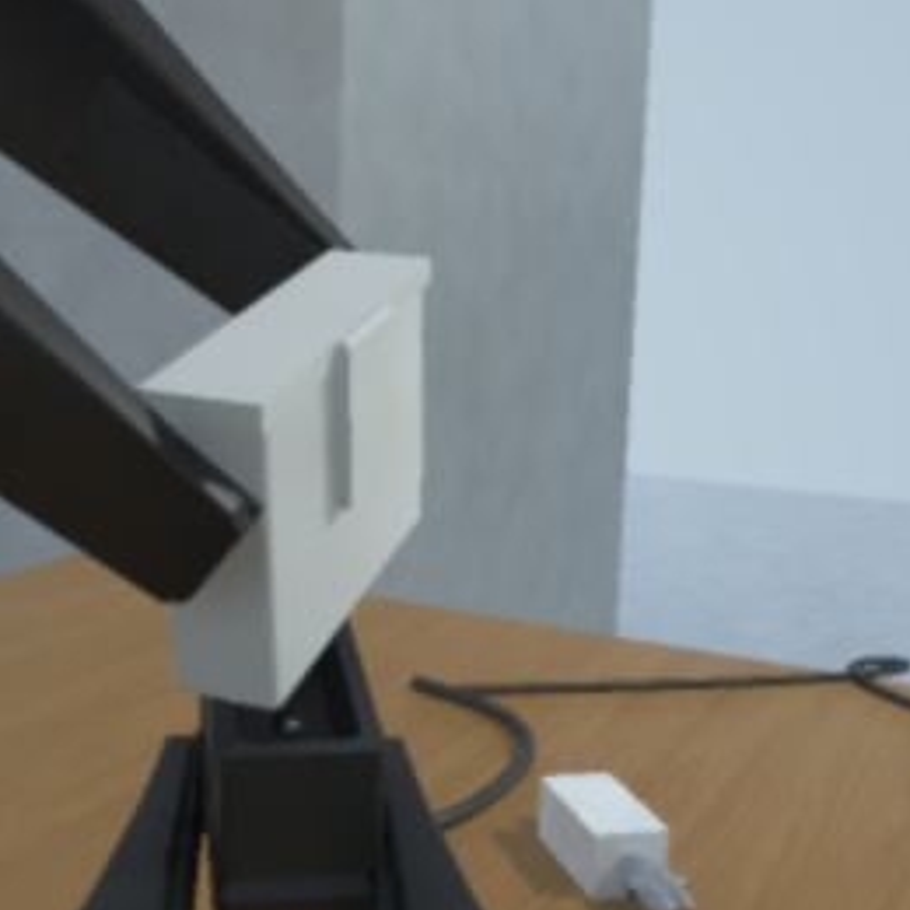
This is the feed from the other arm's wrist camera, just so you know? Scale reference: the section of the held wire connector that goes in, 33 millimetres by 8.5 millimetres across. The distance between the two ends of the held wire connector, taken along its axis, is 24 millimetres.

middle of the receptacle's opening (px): (279, 630)
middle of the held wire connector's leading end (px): (310, 592)
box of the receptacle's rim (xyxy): [214, 545, 363, 744]
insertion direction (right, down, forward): [-0.02, 0.93, 0.36]
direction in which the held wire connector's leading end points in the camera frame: [0.03, 0.91, 0.42]
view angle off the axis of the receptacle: 62°
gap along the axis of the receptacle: 3.6 mm
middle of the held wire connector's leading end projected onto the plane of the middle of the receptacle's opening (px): (309, 631)
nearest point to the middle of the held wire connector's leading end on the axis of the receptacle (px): (279, 591)
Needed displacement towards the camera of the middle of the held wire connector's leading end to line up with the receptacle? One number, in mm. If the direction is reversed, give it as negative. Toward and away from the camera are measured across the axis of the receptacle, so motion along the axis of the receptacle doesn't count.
-0.1
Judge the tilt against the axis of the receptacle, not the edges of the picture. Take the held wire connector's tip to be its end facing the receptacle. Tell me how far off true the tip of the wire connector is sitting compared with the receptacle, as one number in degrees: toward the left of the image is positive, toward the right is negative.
-3°
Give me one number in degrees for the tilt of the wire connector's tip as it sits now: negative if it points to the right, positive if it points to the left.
-3°
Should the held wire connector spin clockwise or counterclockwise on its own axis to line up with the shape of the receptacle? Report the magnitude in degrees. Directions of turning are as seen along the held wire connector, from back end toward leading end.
counterclockwise, 29°
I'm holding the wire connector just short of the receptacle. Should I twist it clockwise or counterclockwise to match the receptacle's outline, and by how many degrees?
Counterclockwise, 29 degrees.
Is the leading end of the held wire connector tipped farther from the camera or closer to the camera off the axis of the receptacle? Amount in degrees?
farther, 4°
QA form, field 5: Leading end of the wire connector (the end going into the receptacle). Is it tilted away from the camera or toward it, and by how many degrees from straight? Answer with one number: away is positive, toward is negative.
4°
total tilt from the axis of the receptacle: 5°
